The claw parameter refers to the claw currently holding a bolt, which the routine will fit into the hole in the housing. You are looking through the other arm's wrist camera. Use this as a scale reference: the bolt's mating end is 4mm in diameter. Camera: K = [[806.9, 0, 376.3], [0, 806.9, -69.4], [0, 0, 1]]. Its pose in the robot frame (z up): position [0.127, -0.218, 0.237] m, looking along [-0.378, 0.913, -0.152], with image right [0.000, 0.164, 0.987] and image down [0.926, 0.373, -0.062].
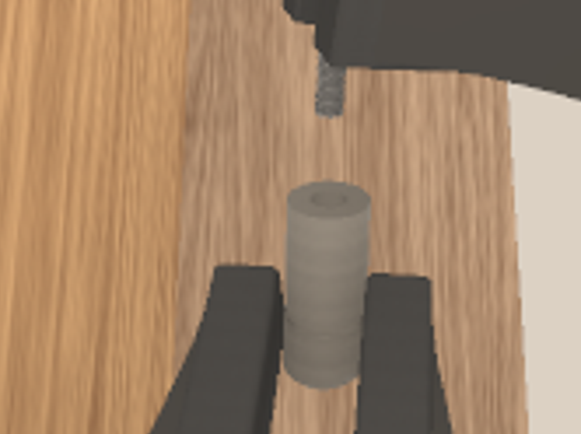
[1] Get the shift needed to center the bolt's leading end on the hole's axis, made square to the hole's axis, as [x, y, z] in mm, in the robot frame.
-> [0.5, -0.8, 0.5]
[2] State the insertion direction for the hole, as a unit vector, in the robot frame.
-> [0.87, 0.48, -0.12]
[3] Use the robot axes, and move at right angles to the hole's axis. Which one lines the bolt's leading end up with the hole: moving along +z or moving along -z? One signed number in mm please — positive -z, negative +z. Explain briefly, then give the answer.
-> Move right ≈ 0.4 mm, along [0.01, 0.22, 0.98]
Move to the far side ≈ -1.0 mm, along [-0.49, 0.85, -0.19]
z: 0.4 × 0.98 + -1.0 × -0.19 = 0.6 mm
Answer: -0.6
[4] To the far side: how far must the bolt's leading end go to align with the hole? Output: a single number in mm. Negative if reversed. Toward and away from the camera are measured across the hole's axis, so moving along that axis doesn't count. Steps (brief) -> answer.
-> Tip at (329, 113), hole at (329, 198)
Gap along the axis ≈ 11.4 mm
Pushed straight in, it lands at (326, 195)
Its miss has a component of 3.5 px to the far side
Scale that way ≈ 3.37 px/mm
Offset = 3.5 / 3.37 = 1.0 mm
Answer: -1.0
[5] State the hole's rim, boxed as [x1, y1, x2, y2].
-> [310, 190, 347, 207]
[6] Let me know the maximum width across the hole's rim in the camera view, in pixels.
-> 38 px
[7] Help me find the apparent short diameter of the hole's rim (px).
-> 17 px
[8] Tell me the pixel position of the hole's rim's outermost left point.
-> (310, 198)
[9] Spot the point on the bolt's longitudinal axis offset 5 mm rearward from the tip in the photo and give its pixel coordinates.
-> (331, 76)
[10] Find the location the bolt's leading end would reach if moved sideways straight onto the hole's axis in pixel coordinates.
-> (331, 116)
